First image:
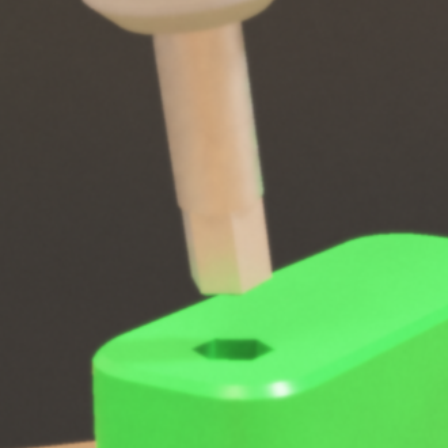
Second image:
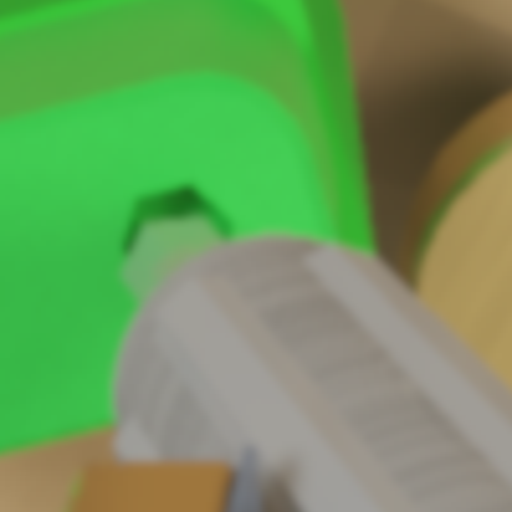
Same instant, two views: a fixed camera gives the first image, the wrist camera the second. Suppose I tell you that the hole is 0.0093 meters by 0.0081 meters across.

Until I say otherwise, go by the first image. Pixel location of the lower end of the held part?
[232, 281]
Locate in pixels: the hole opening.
[233, 349]
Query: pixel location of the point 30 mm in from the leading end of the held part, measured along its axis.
[194, 16]
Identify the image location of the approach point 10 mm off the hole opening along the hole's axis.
[232, 260]
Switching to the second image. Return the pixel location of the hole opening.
[177, 236]
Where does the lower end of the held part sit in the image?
[176, 267]
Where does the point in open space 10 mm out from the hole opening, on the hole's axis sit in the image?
[175, 276]
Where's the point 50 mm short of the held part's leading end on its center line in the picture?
[326, 458]
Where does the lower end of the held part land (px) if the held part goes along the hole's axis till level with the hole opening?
[178, 236]
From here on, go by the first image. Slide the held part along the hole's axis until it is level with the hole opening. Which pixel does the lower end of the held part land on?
[233, 349]
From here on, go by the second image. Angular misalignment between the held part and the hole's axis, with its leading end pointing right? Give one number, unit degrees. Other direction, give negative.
-12
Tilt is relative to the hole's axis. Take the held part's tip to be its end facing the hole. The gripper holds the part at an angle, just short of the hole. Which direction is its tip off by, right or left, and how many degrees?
Left, 12 degrees
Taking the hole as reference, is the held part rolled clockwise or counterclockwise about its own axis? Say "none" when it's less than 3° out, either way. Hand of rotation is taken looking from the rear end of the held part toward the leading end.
clockwise
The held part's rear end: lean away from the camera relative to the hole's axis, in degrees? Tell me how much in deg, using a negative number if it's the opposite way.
-5
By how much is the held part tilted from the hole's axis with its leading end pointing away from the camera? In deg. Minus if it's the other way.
5
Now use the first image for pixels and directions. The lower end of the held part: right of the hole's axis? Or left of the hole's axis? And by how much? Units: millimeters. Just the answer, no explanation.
0.0 mm
